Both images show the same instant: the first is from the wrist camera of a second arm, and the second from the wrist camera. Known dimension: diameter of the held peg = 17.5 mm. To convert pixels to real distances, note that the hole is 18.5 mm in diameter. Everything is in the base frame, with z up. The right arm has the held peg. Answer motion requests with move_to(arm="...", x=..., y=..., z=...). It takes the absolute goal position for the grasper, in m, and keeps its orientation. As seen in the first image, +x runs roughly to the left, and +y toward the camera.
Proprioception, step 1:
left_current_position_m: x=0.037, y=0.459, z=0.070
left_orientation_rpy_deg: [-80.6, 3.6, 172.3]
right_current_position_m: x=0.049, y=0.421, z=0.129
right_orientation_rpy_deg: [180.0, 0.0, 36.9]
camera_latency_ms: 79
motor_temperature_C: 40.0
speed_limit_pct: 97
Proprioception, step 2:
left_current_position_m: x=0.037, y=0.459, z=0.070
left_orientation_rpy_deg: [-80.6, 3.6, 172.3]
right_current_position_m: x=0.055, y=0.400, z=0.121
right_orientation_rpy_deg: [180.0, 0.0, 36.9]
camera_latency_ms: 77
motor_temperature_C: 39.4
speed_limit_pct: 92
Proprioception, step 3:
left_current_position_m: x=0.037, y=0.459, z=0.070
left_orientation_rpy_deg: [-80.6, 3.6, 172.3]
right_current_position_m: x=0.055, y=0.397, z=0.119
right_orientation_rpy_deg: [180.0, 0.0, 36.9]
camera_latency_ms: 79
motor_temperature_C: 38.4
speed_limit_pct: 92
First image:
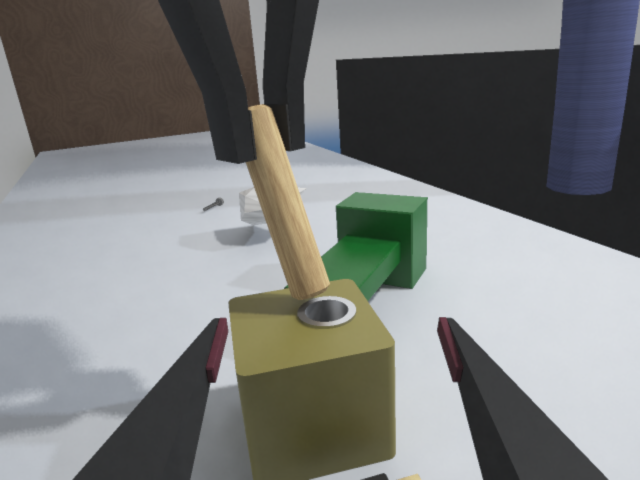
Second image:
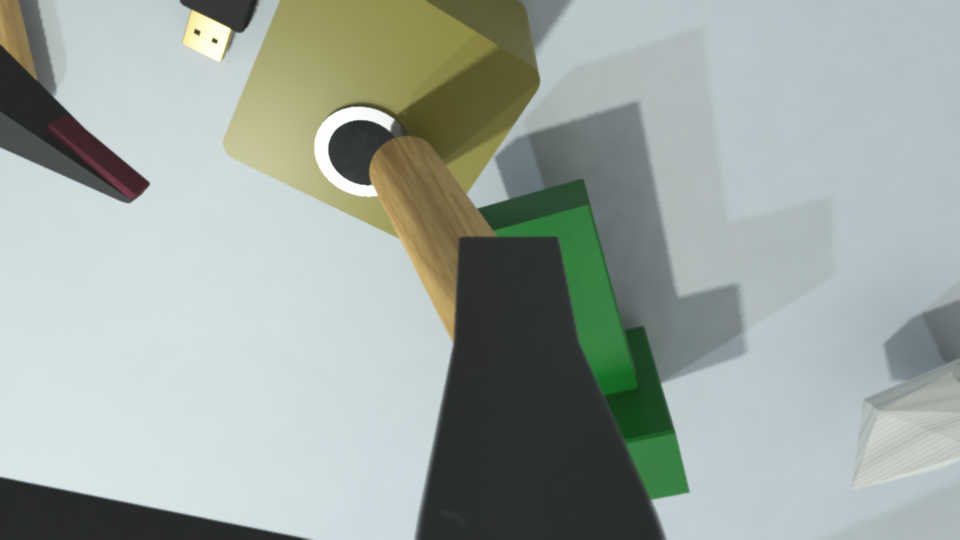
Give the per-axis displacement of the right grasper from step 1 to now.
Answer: x=0.006, y=-0.024, z=-0.010
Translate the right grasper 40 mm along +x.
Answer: move_to(arm="right", x=0.095, y=0.397, z=0.119)
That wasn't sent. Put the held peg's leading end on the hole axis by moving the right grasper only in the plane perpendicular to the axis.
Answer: move_to(arm="right", x=0.050, y=0.406, z=0.119)
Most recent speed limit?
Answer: 92%
